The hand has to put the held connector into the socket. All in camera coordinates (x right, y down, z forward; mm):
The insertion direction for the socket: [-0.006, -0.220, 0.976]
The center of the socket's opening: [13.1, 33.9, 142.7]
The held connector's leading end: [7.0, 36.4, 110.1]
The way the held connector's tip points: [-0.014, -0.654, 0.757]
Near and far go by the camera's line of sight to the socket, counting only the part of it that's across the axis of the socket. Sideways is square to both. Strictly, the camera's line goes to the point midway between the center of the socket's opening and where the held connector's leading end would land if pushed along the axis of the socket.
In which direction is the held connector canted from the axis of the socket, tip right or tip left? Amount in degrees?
4° right
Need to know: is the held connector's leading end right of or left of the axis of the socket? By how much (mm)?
5 mm left
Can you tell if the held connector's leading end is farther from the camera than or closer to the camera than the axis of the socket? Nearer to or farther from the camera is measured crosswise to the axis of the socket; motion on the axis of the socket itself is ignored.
Closer
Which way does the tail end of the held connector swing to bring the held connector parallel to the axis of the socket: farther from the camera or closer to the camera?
Closer
